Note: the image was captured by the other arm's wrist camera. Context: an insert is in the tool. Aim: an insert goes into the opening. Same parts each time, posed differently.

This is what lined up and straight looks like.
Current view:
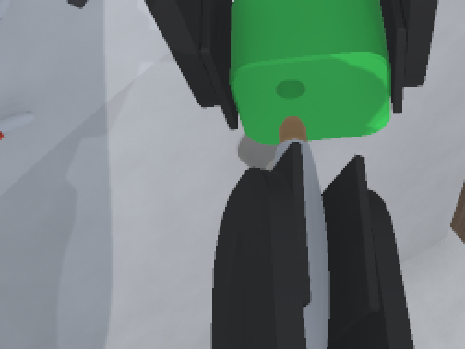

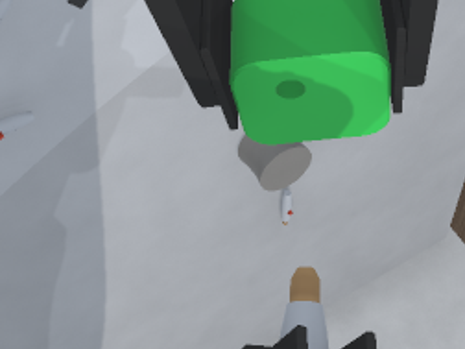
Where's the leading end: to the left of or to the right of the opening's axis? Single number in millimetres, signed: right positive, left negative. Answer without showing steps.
0.7
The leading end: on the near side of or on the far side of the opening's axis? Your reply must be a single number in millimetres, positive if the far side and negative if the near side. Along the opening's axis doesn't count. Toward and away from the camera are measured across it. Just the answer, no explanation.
2.1
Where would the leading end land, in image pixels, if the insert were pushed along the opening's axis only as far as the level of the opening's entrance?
(296, 98)
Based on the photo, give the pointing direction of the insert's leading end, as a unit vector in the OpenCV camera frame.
[0.01, -0.96, 0.28]
